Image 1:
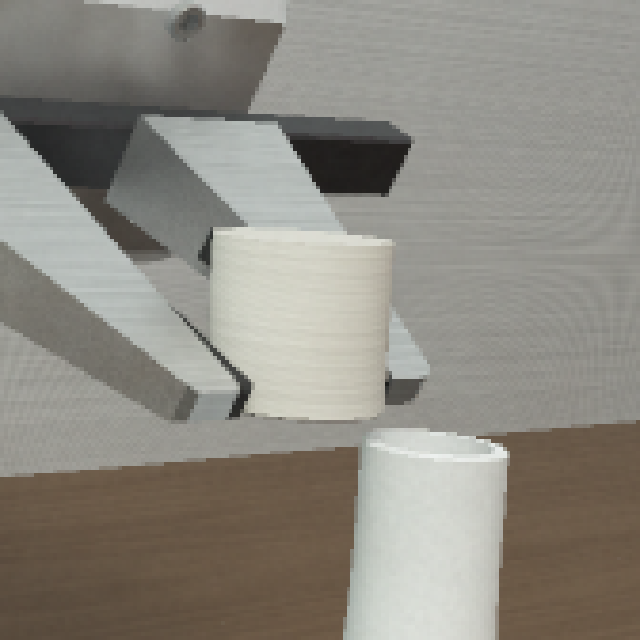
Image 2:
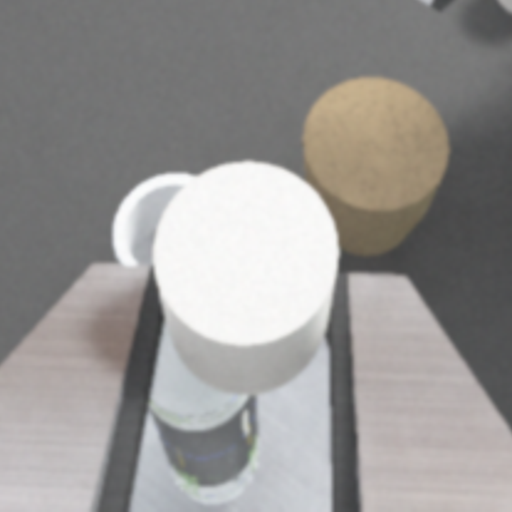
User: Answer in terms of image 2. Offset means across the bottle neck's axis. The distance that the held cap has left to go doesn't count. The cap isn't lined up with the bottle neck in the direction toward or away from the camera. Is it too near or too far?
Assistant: Too near
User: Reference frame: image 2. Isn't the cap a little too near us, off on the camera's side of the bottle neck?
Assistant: Yes
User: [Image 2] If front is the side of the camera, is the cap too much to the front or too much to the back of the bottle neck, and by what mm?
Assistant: Too much to the front, 11.4 mm.
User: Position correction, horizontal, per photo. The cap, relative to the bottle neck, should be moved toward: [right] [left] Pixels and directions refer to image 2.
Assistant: Left
